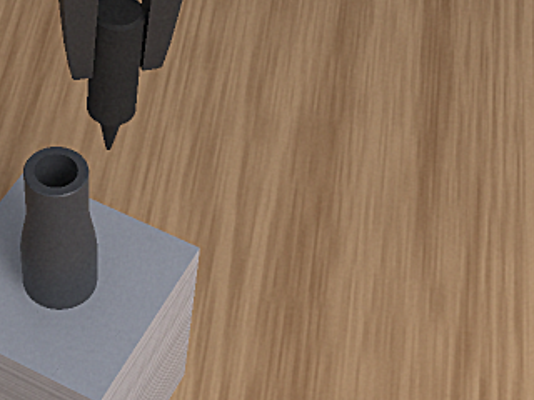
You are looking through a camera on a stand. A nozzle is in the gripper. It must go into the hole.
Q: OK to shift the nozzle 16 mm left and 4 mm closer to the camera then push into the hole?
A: No. Tilt the nozzle's top 2° left, pivoting on its tip. Then make that move, and slide it straight in.
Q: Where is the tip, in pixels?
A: (108, 147)
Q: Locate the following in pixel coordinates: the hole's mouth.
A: (56, 170)
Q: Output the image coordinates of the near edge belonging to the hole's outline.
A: (56, 187)
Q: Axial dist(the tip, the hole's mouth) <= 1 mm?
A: no
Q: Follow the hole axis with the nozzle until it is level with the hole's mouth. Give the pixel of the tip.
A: (108, 160)
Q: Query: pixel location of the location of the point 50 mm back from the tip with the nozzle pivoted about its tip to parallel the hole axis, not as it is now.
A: (110, 28)
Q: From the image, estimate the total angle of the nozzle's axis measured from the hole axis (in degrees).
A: 2°
